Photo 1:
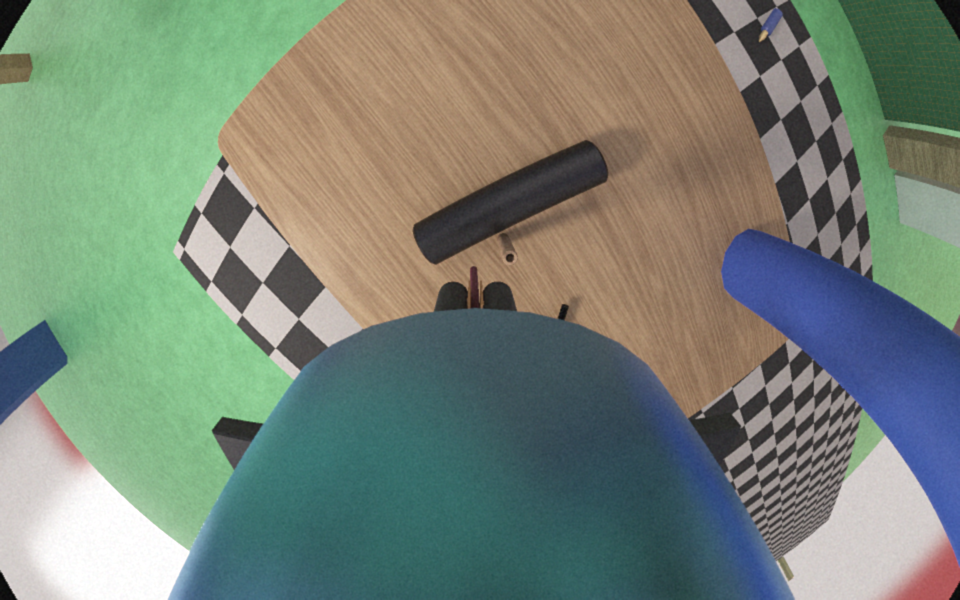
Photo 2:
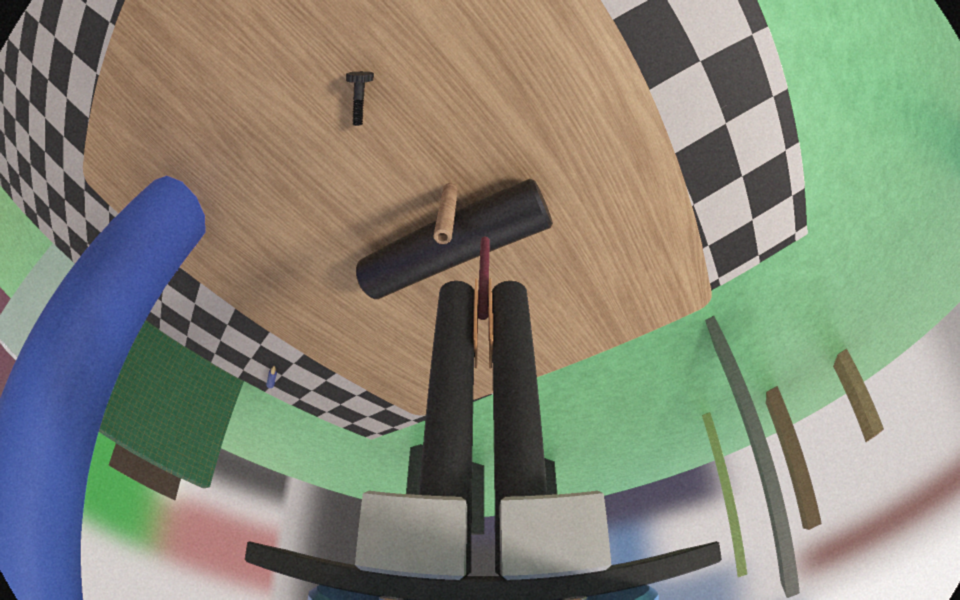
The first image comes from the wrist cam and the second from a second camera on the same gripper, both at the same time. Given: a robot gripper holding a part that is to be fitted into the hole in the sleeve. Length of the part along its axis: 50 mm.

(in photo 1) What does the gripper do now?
Swing the part's back end 5.1° towards the camera, pivoting on its tip. Shift the part 21.1 mm right. Then slide it straight in.
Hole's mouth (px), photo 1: [510, 258]
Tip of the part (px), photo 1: [473, 269]
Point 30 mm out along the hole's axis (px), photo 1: [516, 274]
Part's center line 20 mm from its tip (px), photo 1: [474, 284]
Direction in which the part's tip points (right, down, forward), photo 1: [-0.04, -0.49, 0.87]
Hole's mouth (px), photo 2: [442, 237]
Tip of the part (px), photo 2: [485, 240]
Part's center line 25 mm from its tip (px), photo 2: [484, 272]
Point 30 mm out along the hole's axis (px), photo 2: [436, 278]
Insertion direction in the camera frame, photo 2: [0.00, -0.74, 0.67]
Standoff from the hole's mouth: 8.4 mm
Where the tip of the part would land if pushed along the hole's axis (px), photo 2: [485, 229]
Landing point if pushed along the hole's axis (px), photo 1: [473, 265]

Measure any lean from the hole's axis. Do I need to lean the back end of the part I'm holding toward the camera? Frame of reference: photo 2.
No.

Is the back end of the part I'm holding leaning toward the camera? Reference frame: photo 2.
Yes.
